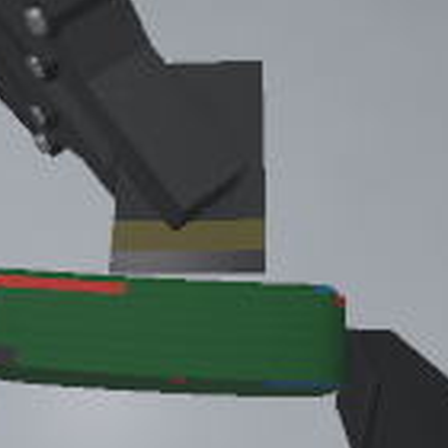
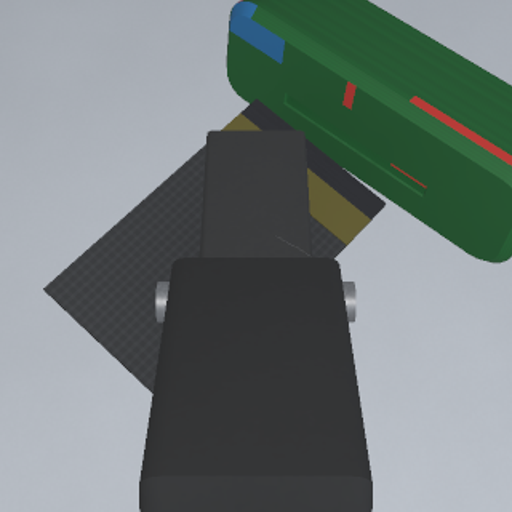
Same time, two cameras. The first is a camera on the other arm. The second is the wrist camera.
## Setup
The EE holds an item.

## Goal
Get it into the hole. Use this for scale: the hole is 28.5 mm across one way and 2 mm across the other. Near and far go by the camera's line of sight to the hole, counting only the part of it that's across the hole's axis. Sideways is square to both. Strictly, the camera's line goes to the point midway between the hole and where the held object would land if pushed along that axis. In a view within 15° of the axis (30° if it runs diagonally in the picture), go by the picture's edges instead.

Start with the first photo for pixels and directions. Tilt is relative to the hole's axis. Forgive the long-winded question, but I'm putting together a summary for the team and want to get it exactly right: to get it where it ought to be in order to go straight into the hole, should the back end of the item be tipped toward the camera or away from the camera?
Toward

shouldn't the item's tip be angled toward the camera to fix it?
no

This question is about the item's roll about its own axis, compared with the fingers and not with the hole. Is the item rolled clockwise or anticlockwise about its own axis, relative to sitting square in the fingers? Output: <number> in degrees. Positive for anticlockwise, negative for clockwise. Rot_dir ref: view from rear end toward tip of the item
-14.3

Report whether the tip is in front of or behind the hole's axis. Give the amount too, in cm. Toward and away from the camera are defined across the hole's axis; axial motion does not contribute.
0.09 cm behind

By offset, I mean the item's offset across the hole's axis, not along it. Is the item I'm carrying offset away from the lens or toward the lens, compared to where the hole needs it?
It's offset away from the lens.

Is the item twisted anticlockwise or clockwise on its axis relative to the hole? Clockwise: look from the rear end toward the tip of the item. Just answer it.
Clockwise

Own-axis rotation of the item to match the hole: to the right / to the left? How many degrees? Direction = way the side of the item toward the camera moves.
8.3 degrees right
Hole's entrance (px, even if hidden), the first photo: (167, 295)
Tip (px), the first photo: (186, 272)
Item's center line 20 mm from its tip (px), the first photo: (190, 174)
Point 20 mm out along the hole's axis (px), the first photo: (173, 187)
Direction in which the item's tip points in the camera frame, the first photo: [-0.06, 0.83, -0.56]
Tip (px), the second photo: (319, 151)
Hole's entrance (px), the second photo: (352, 143)
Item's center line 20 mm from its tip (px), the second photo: (236, 231)
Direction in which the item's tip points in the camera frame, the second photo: [0.67, -0.64, 0.39]
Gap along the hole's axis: 0.45 cm
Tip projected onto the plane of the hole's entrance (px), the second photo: (336, 137)
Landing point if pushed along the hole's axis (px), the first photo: (185, 297)

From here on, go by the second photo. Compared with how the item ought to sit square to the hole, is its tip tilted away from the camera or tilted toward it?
Toward it

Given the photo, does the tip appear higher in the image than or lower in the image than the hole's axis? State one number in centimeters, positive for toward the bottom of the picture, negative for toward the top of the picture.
-0.25

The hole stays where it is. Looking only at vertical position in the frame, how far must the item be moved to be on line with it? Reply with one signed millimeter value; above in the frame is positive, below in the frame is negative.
-2.5 mm

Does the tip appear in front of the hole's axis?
No

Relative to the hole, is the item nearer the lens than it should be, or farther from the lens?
Farther
